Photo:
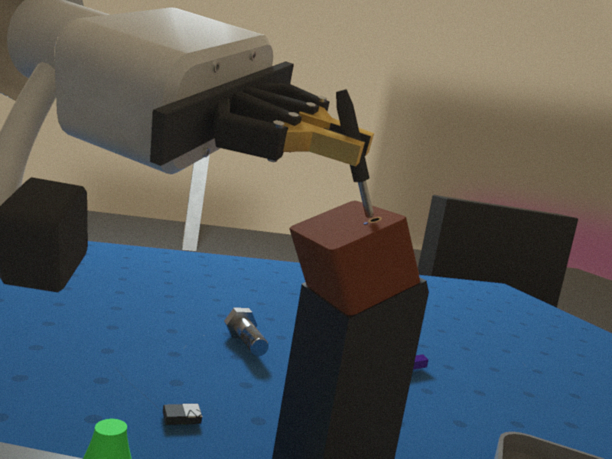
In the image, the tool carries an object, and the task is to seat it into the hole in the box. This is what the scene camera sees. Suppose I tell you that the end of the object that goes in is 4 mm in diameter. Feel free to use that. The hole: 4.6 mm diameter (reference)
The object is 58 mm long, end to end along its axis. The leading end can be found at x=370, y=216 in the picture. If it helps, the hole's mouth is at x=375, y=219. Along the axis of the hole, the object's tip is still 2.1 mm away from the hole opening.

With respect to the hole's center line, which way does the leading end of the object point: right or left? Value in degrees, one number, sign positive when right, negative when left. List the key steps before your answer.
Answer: Leading end at x=370, y=216
50 mm back along its center line: x=345, y=109
If it were straight, that would be at x=343, y=110
The difference has a component of 2.1 px right
At about 2.33 px/mm, that's 2.1 / 2.33 = 0.9 mm
Its tail end leans asin(0.9 / 50) = 1° that way, so its leading end points left
Answer: -1

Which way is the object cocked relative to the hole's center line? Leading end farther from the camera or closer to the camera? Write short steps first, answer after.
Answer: If it were straight, the object would be seen about 70° from end-on
It's seen about 73° from end-on
Its tail end leans 73 - 70 = 3° farther from the camera, so its leading end points closer to the camera
Answer: Closer
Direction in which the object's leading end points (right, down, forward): [0.25, 0.93, 0.28]
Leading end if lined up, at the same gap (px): x=374, y=215
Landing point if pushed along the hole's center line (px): x=371, y=221
